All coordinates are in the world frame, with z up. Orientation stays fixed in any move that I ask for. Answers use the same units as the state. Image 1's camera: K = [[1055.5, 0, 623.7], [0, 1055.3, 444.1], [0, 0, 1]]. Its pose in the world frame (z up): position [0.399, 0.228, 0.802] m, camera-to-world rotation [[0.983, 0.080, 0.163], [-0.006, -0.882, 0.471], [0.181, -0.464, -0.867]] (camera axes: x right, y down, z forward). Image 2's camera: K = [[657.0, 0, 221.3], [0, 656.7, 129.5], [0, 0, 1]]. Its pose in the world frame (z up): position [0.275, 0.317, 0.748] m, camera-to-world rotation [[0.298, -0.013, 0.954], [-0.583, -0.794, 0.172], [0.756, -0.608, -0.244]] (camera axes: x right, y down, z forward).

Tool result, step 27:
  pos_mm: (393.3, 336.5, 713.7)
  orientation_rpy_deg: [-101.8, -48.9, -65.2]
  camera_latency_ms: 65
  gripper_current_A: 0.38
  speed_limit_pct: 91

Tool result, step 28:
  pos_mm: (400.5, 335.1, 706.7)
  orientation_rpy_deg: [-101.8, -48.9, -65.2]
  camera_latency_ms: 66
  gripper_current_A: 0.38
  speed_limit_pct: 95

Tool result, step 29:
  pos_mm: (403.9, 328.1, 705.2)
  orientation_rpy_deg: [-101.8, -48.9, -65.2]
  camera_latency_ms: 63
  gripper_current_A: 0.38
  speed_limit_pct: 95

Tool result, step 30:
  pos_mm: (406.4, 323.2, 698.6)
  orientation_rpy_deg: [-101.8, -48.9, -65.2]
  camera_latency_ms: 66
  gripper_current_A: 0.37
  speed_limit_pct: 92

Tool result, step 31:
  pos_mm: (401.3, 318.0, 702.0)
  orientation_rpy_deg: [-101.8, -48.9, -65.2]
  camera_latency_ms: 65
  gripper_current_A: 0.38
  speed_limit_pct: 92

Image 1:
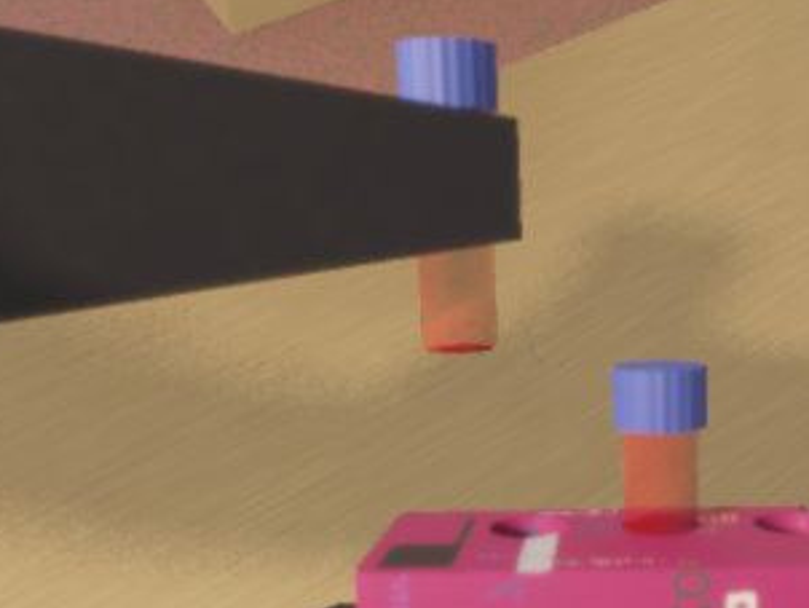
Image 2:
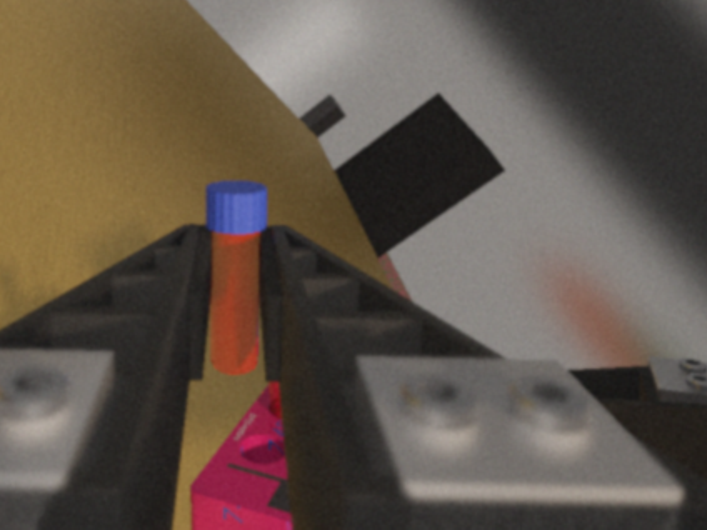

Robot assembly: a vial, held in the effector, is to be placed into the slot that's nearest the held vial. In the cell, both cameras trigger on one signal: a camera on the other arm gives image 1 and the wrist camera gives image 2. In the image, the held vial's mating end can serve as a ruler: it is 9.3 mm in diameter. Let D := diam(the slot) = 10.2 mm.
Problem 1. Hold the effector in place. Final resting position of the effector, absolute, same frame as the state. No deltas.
(401.3, 318.0, 702.0)
